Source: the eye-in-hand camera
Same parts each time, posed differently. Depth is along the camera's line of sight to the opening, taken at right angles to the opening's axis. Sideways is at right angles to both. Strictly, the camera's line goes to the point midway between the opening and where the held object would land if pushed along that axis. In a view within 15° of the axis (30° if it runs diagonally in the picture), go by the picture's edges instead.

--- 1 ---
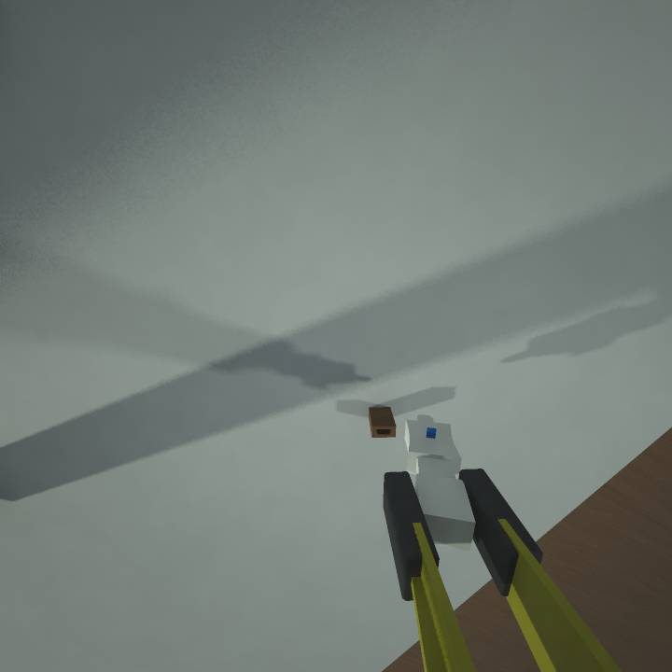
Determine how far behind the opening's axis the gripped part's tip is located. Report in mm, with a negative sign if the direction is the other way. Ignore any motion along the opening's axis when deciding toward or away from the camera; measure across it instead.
-8.3
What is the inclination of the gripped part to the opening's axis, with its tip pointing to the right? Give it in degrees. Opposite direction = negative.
10
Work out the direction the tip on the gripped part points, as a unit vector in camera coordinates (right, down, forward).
[0.20, -0.31, 0.93]
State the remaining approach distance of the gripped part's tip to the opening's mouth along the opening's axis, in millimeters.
7.3 mm

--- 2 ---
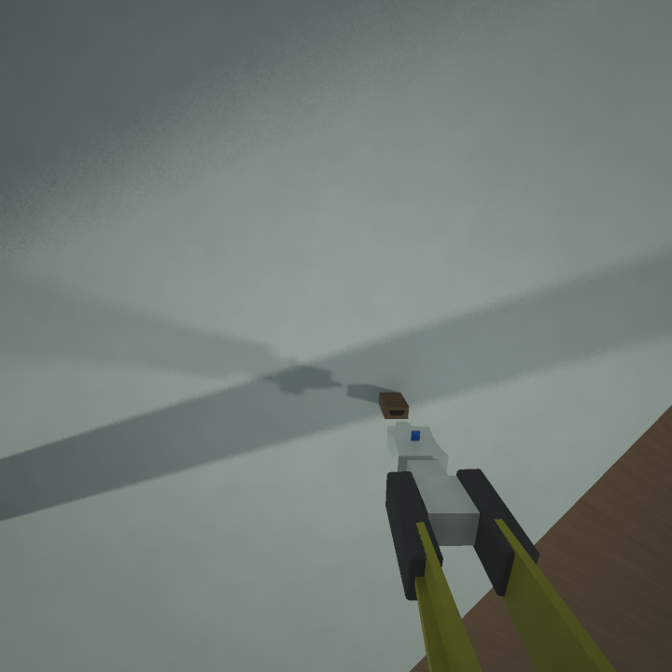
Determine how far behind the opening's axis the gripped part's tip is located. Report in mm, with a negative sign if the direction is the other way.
-0.2
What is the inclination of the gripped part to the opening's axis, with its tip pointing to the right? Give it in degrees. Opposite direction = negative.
0
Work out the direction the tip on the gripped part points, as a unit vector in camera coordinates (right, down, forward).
[-0.02, -0.22, 0.97]
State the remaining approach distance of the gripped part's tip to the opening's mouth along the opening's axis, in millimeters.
11.4 mm

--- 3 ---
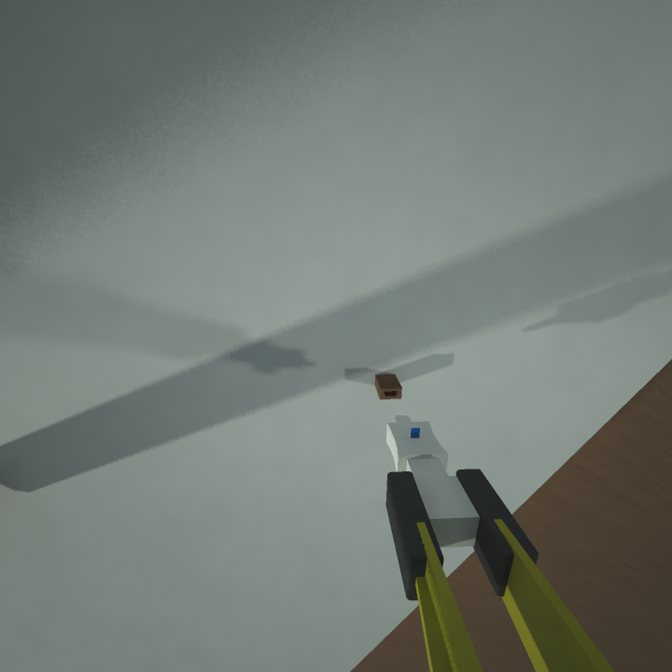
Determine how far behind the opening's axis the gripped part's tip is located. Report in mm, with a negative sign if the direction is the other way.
0.0
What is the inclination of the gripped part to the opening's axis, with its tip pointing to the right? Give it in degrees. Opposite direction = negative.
0
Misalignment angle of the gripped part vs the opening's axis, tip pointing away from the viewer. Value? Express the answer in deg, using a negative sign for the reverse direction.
0
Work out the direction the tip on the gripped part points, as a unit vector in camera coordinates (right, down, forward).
[-0.03, -0.30, 0.95]
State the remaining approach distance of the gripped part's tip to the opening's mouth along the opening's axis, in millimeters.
26.9 mm

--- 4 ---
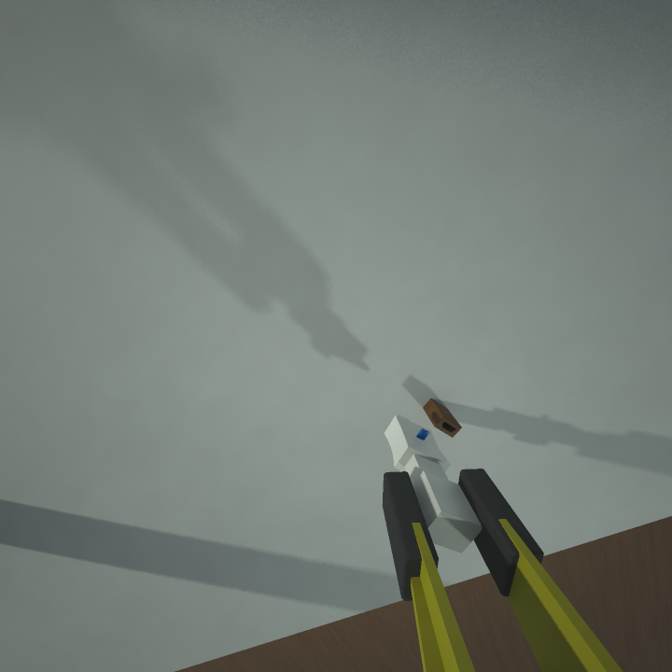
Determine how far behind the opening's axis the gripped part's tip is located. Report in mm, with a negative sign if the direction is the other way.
-23.8
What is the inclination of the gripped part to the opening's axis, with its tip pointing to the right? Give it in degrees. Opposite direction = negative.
0
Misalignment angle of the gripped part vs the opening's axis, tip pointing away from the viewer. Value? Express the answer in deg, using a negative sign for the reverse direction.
0
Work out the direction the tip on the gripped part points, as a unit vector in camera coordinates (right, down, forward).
[-0.03, -0.30, 0.95]
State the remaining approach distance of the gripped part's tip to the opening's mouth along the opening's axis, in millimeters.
2.2 mm

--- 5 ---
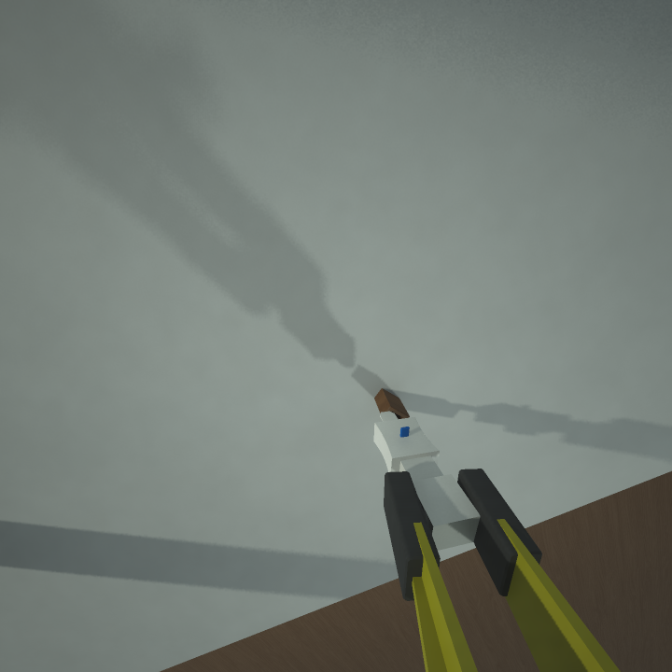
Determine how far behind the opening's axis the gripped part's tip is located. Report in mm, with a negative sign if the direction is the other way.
-7.5
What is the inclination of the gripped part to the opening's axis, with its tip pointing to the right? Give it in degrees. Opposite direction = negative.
-4
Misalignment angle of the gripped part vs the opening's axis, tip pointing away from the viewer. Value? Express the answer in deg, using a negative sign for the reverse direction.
-5
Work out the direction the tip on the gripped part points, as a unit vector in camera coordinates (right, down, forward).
[-0.19, -0.36, 0.92]
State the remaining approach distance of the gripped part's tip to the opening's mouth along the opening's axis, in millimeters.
2.0 mm

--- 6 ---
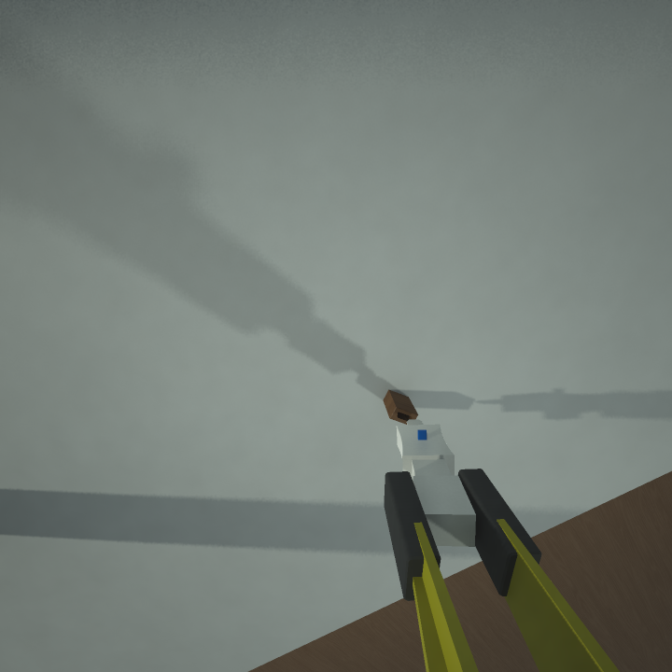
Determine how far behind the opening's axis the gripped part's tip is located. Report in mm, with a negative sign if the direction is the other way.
2.5
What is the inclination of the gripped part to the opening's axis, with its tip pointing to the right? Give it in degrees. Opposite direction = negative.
5
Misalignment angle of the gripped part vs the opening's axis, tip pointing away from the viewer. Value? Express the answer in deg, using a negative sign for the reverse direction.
6
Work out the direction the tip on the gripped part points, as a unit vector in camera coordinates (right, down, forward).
[0.10, -0.25, 0.96]
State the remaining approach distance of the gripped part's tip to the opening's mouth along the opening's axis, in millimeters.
3.2 mm

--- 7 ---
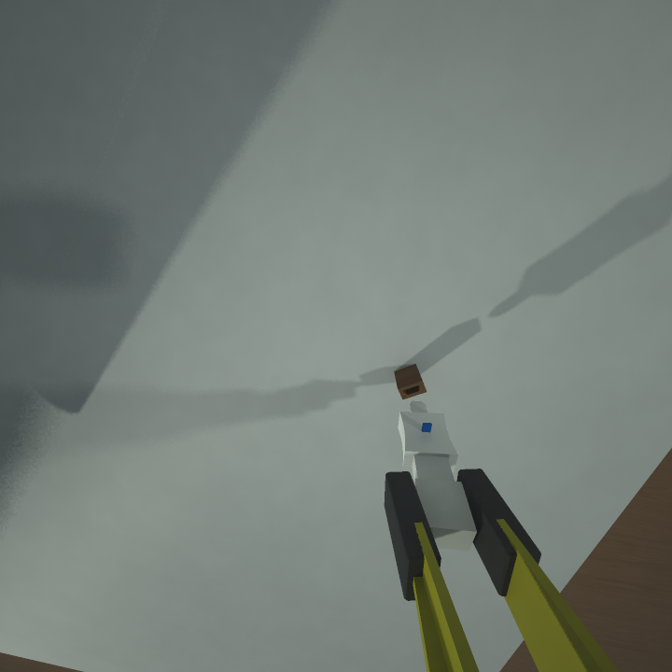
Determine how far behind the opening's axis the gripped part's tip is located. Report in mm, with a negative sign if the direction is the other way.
3.6
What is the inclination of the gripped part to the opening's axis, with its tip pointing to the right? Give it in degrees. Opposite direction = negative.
3
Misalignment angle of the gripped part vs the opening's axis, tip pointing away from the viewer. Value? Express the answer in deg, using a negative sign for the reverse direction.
-8
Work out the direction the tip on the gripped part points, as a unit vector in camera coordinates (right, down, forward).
[0.11, -0.49, 0.87]
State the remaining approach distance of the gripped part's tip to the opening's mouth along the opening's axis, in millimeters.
7.2 mm

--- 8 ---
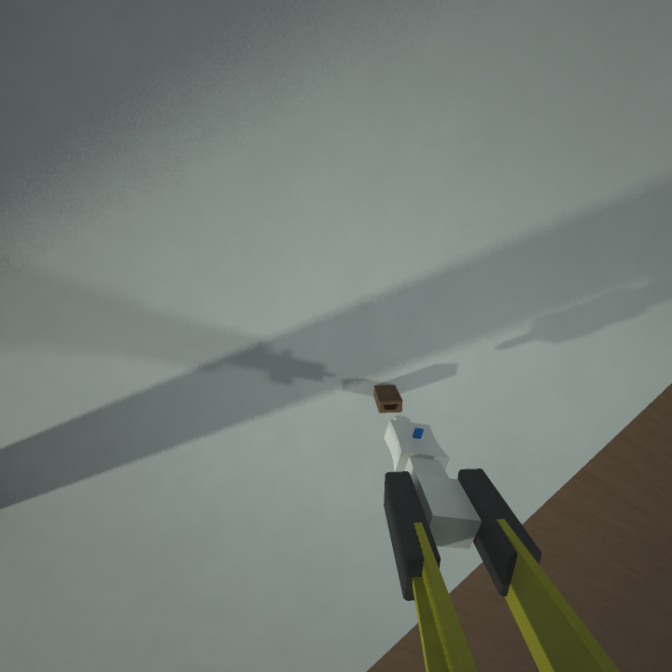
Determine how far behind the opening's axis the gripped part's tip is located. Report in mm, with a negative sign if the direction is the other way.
-2.0
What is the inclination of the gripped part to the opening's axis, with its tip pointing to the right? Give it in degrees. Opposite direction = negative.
0
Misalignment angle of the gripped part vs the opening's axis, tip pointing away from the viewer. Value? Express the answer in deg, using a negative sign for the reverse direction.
0
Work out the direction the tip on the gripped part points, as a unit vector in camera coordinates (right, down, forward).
[-0.03, -0.30, 0.95]
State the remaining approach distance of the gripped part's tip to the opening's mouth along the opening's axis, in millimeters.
15.2 mm
